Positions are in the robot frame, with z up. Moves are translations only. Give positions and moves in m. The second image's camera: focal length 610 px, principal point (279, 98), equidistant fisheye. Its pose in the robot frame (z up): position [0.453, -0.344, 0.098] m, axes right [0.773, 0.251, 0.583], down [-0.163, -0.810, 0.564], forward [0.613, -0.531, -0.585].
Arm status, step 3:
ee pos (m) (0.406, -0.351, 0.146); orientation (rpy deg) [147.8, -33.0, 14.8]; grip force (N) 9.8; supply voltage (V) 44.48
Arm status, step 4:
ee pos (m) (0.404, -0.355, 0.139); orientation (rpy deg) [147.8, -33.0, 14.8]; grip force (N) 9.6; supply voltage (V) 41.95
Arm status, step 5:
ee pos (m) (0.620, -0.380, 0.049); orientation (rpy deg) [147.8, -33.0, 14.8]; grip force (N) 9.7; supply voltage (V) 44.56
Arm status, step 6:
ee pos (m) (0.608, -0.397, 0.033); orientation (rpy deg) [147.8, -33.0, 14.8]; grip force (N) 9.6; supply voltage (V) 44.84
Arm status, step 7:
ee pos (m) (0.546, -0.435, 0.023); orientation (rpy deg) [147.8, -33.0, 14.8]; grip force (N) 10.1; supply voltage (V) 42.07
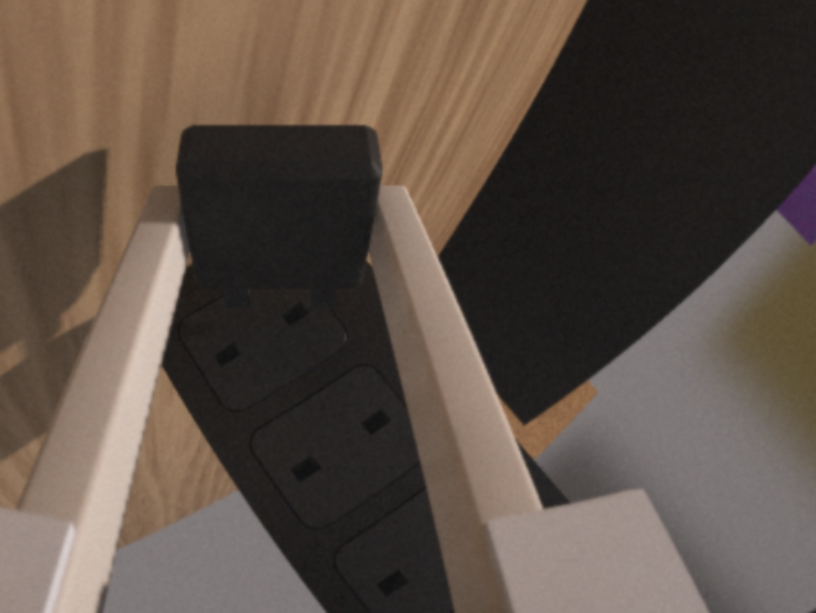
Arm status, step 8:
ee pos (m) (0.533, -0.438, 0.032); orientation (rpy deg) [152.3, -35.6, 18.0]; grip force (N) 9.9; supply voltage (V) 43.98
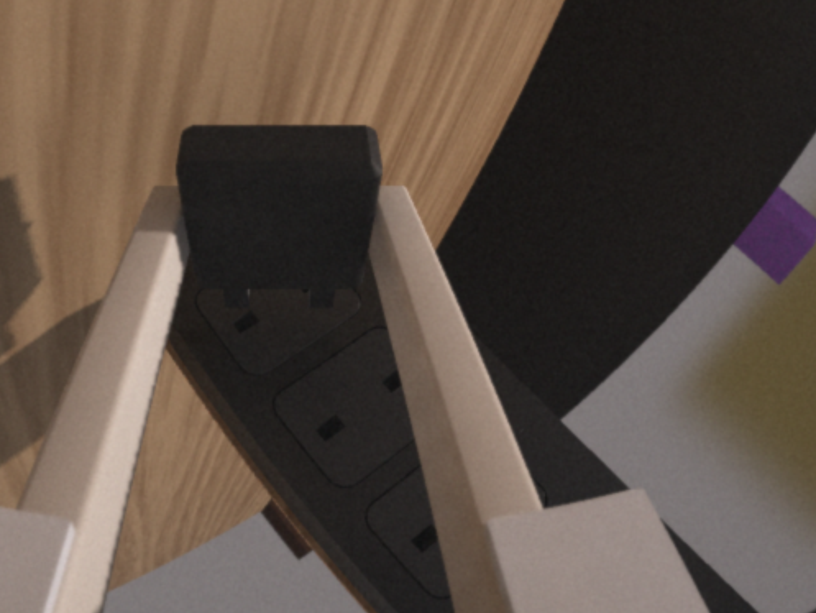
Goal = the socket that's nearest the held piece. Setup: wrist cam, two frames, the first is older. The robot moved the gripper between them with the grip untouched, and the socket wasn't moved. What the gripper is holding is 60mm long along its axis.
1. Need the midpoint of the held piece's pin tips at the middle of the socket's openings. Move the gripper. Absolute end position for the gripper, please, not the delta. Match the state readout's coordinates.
(0.538, -0.445, 0.028)
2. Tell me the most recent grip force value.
9.9 N
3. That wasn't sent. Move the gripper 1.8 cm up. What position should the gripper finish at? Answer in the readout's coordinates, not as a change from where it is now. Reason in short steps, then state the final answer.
Now at (0.533, -0.438, 0.032)
Move by (0.000, 0.000, 0.018)
x: 0.533 + 0.000 = 0.533
y: -0.438 + 0.000 = -0.438
z: 0.032 + 0.018 = 0.050
Answer: (0.533, -0.438, 0.050)
